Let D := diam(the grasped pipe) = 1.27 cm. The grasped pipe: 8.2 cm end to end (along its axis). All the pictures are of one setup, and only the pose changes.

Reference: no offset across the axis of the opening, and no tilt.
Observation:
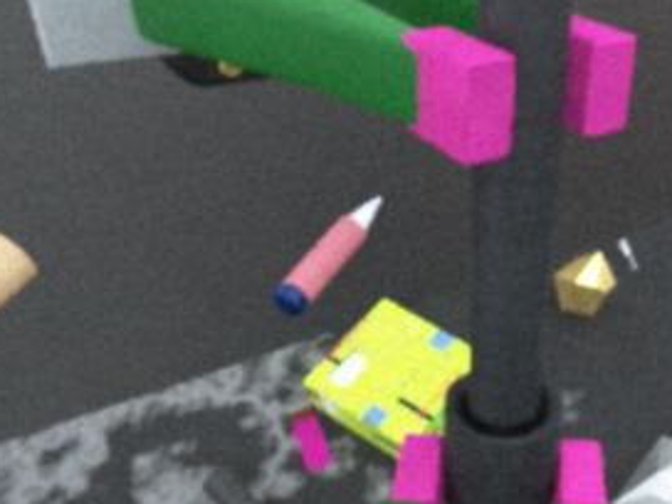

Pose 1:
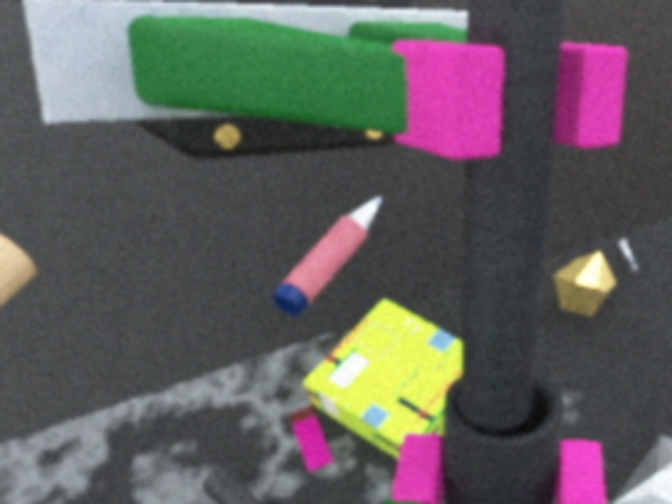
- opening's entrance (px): (503, 402)
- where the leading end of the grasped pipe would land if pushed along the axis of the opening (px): (495, 405)
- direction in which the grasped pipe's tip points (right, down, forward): [-0.04, 0.84, 0.54]

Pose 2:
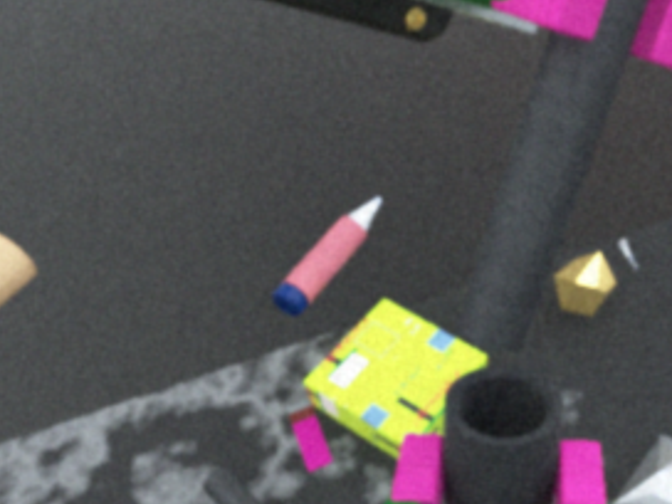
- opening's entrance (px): (503, 402)
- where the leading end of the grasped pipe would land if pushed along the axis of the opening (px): (488, 387)
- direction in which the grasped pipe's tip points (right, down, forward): [-0.30, 0.89, 0.34]

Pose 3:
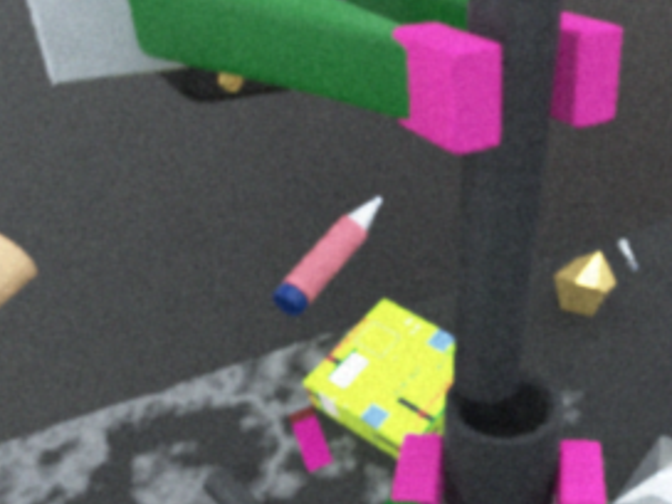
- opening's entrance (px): (503, 402)
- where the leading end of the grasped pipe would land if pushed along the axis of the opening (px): (485, 383)
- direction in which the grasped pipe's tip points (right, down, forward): [-0.07, 0.81, 0.58]

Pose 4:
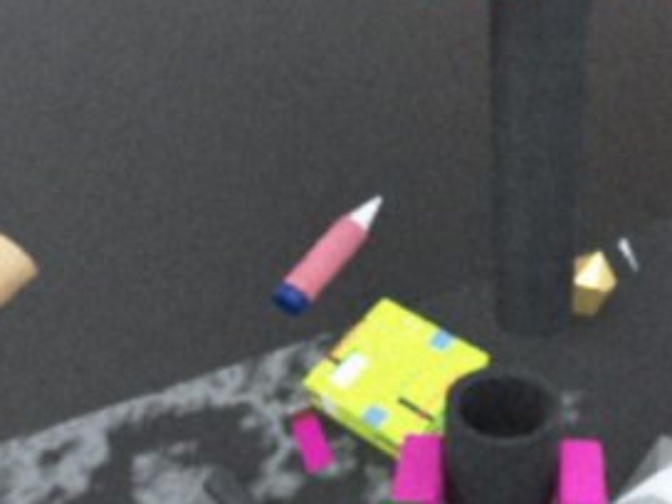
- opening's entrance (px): (503, 402)
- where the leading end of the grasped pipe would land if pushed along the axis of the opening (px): (525, 417)
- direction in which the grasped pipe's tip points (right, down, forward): [0.01, 0.82, 0.57]

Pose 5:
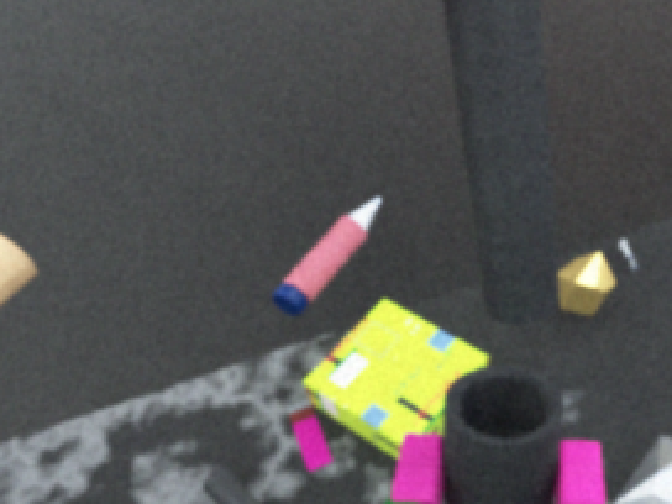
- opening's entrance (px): (503, 402)
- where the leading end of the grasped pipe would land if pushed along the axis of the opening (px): (515, 399)
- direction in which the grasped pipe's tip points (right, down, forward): [0.10, 0.84, 0.54]

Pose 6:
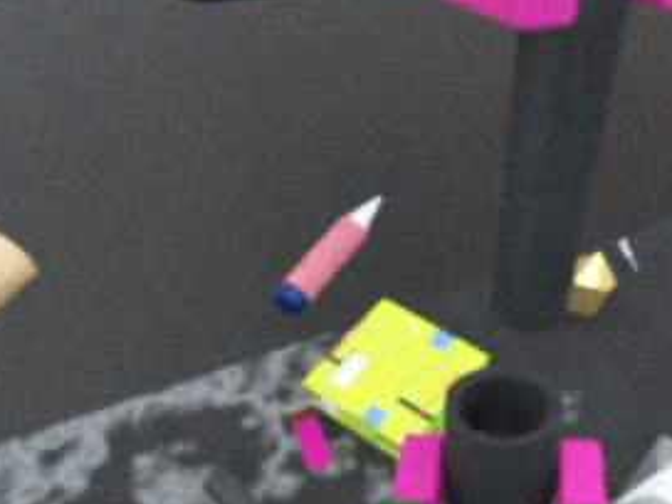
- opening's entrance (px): (503, 402)
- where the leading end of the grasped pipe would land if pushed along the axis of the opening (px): (521, 408)
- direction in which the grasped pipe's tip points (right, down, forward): [-0.09, 0.74, 0.67]

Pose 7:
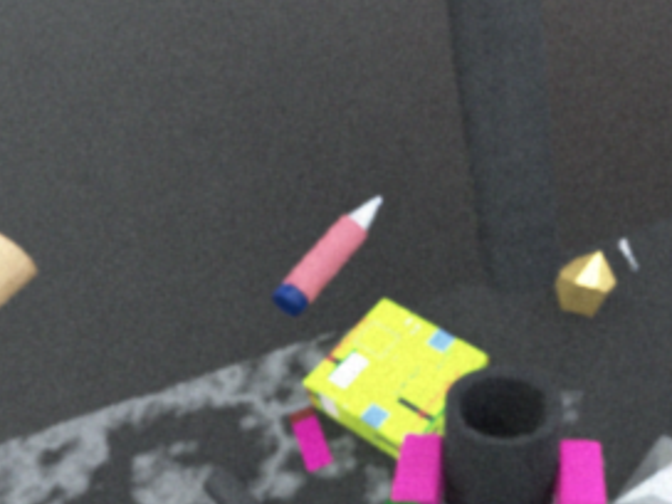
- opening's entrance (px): (503, 402)
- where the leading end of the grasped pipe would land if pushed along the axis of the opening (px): (513, 401)
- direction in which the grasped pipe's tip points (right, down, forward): [0.10, 0.86, 0.50]
